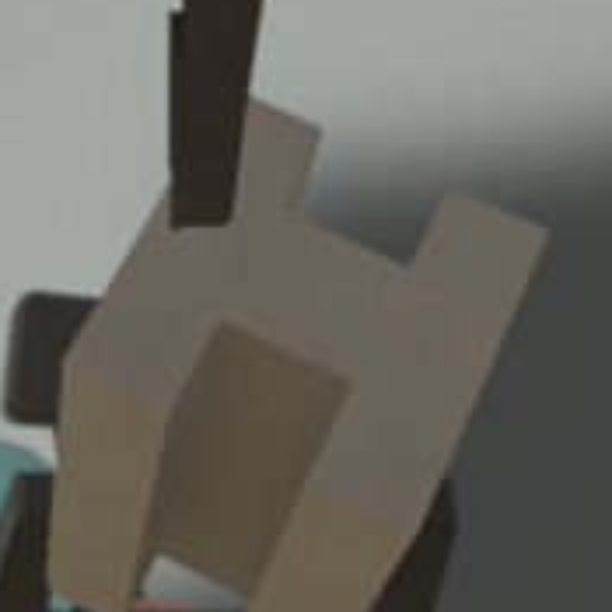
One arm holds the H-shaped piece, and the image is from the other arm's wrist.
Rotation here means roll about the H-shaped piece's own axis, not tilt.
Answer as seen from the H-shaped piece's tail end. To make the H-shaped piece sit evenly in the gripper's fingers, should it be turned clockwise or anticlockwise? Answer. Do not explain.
Clockwise
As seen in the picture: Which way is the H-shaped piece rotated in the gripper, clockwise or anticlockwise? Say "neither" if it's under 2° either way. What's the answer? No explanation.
Clockwise
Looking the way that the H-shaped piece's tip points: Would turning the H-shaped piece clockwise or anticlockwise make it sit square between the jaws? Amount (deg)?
Clockwise, 27°
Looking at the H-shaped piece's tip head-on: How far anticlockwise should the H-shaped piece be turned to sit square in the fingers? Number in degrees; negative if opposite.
27
